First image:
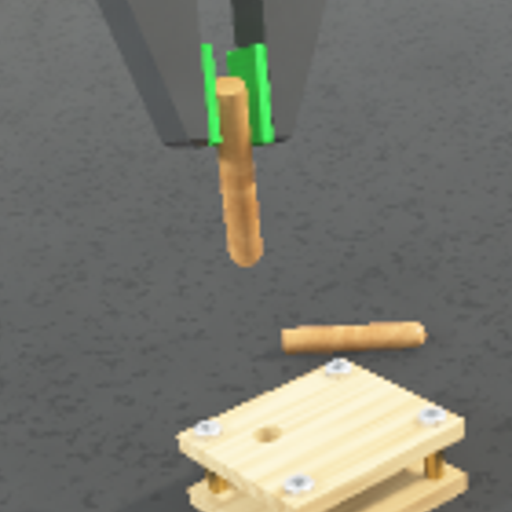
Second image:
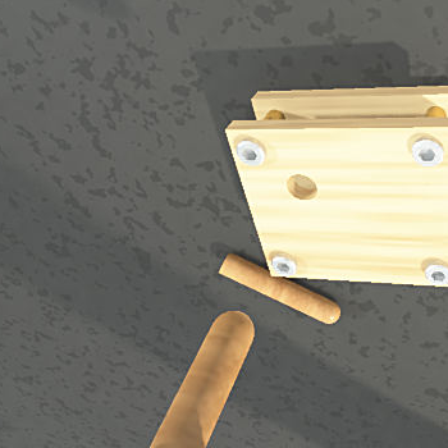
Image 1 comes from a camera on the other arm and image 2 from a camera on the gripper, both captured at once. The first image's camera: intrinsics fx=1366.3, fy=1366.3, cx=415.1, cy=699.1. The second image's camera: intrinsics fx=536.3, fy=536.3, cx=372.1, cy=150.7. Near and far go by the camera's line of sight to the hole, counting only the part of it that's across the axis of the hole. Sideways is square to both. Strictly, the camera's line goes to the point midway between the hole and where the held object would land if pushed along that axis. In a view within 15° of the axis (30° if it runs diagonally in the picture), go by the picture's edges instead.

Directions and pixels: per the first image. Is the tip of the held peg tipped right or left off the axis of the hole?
Left
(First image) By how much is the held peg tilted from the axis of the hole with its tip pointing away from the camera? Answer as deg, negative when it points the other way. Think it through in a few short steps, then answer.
If it were straight, the held peg would be seen about 67° from end-on
It's seen about 56° from end-on
Its rear end leans 67 - 56 = 11° toward the camera, so its tip points away from the camera
=> +11
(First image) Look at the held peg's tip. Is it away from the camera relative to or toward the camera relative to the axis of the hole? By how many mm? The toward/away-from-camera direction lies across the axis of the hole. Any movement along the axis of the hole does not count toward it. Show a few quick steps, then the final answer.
The first image: tip at [246, 263], hole at [267, 434]
The second image: tip at [241, 314], hole at [301, 187]
Let g be the gap along the axis, d the offset away from the first image's camera, and s the offset to the right in the first image
s ≈ 1.0 mm
In the first image it looks 37.7 mm out along the axis: 0.87 g + 0.5 d = 37.7
In the second image it looks 24.0 mm out along the axis: 0.67 g - 0.75 d - 0.01 s = 24.0
Solving: g = 40.8 mm, d = 4.4 mm
=> 4.4 mm away
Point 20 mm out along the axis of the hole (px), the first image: [256, 358]
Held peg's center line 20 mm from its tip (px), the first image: [238, 182]
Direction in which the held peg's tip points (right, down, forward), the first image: [0.00, 0.61, 0.79]
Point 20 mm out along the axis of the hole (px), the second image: [271, 244]
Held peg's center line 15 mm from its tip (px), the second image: [199, 401]
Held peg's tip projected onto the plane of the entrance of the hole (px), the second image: [312, 176]
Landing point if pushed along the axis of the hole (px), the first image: [270, 424]
